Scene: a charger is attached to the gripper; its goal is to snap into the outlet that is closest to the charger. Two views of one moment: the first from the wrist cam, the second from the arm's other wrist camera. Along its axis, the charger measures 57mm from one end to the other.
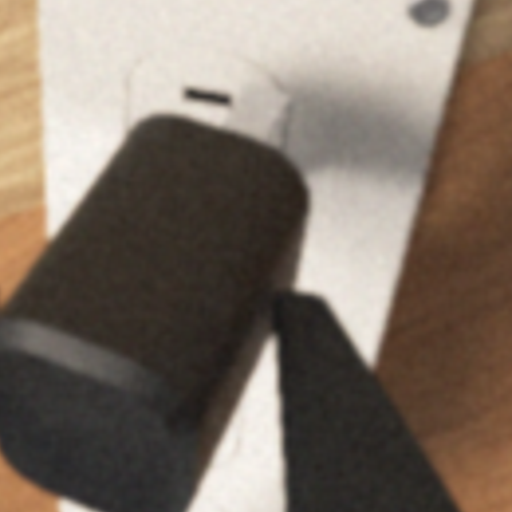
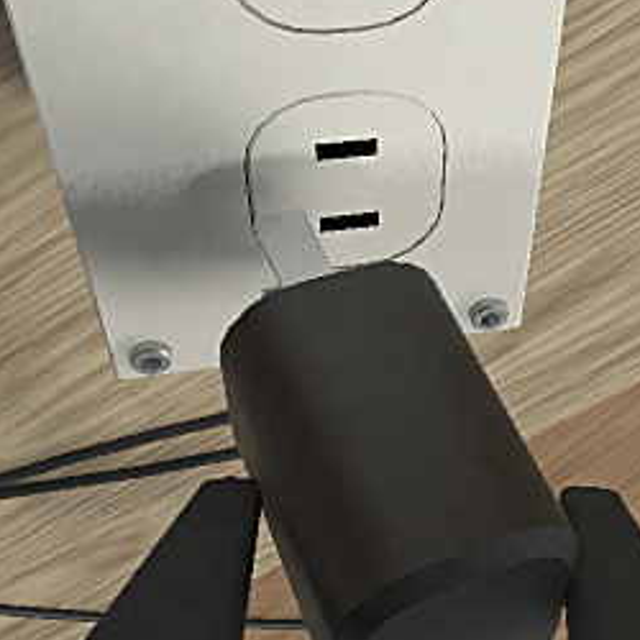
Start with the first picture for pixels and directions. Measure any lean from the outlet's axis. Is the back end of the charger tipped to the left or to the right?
left
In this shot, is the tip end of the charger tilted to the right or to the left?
It's tilted to the right.
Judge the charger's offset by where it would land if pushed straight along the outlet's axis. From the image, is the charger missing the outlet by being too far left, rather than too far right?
No
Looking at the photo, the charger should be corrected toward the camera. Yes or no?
No
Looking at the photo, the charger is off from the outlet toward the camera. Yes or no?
Yes
